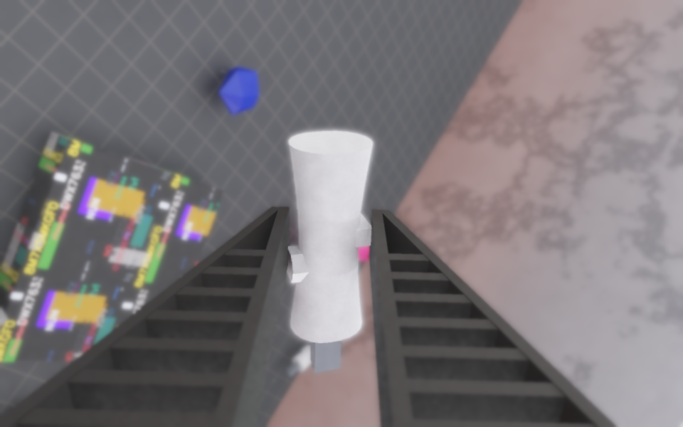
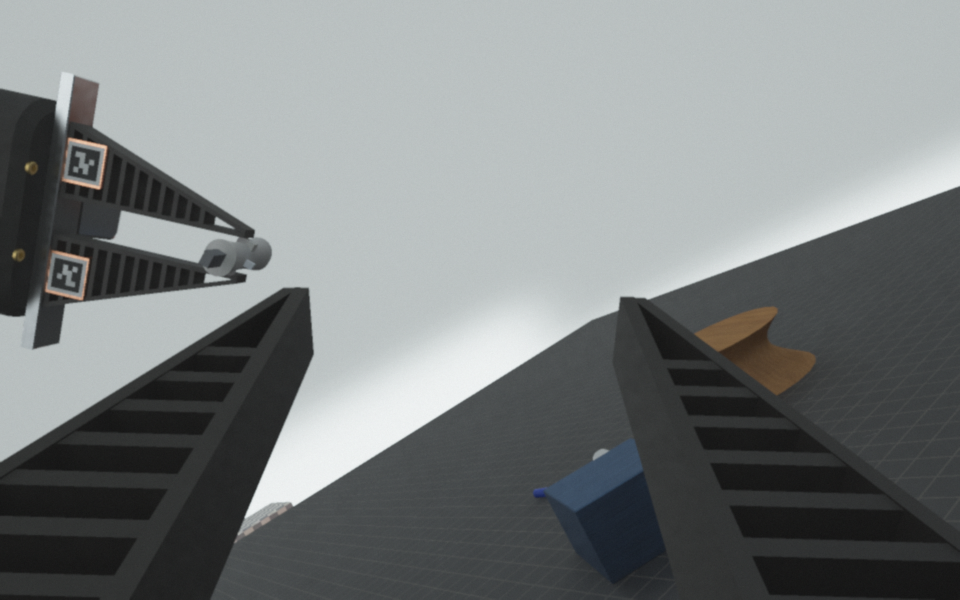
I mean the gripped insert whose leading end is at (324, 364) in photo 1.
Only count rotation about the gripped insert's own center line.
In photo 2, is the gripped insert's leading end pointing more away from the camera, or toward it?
Toward
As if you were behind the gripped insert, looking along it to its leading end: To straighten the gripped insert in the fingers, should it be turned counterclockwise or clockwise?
Clockwise
